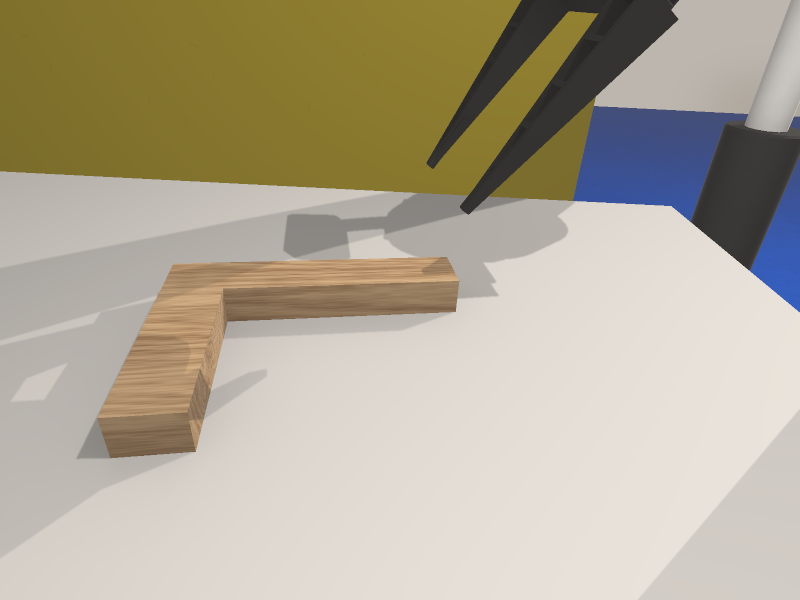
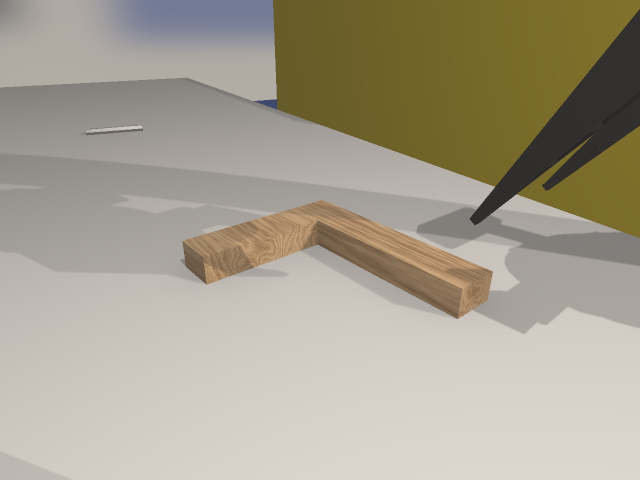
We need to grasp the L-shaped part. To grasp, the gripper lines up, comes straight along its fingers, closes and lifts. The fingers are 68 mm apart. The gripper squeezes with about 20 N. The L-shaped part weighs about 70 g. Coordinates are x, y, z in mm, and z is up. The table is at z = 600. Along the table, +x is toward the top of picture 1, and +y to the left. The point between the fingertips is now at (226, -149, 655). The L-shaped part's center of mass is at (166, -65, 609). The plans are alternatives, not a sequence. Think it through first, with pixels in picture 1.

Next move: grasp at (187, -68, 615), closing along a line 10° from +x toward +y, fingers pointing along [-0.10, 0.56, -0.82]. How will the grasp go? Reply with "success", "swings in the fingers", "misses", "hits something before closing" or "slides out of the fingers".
Open fingertips: (285, 250) and (284, 315)
Their height above the table: 15 mm
Way in: clear.
The fingers overlap it by 5 mm from their tips.
Width at the pads: 27 mm
Once gripped, the pads press on it head-on.
Weight: about 70 g
Center of mass: (271, 311)
The pads can hold that.
Answer: success

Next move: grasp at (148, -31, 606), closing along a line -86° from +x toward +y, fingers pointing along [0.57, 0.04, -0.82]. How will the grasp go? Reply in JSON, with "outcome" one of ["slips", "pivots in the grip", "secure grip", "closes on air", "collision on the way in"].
Open fingertips: (105, 336) and (262, 335)
Their height above the table: 6 mm
Way in: clear.
The fingers overlap it by 17 mm from their tips.
Width at the pads: 28 mm
Once gripped, the pads press on it head-on.
Weight: about 70 g
Center of mass: (271, 311)
The pads can hold that.
Answer: {"outcome": "secure grip"}

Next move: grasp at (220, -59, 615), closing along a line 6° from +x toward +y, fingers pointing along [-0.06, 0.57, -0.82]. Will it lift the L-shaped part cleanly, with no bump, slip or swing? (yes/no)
Open fingertips: (285, 227) and (273, 280)
Their height above the table: 15 mm
Way in: a finger hits the L-shaped part at (281, 276).
Answer: no

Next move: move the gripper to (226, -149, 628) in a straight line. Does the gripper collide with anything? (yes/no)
Path of the gripper's tip: (444, 185) to (440, 233)
Height above the table: 55 mm to 28 mm
Nothing is in the way.
Answer: no

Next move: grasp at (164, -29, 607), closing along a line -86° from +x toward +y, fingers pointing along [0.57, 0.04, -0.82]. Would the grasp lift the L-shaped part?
Open fingertips: (118, 315) and (267, 314)
Their height above the table: 7 mm
Way in: clear.
The fingers overlap it by 15 mm from their tips.
Width at the pads: 28 mm
Once gripped, the pads press on it head-on.
Weight: about 70 g
Center of mass: (271, 311)
The pads can hold that.
Answer: Yes.

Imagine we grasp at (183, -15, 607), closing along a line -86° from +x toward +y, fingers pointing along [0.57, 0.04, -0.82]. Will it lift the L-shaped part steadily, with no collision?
Open fingertips: (107, 293) and (247, 293)
Their height above the table: 7 mm
Way in: a finger hits the L-shaped part at (245, 283).
Answer: No.
